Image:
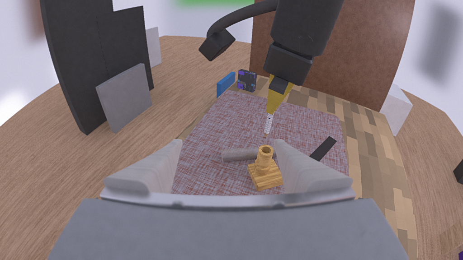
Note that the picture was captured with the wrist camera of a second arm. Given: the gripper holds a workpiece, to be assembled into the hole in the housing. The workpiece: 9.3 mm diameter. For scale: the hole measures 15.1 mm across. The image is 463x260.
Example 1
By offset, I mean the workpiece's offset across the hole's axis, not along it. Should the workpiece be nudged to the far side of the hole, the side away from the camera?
No

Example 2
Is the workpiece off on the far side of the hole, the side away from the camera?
Yes

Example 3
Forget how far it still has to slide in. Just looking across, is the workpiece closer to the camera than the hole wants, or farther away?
farther away

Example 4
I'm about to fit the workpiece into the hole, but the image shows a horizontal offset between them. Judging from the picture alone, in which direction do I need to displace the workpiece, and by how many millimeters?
Right, 5.8 mm.

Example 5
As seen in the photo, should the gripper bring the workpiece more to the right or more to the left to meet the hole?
It should bring it more to the right.
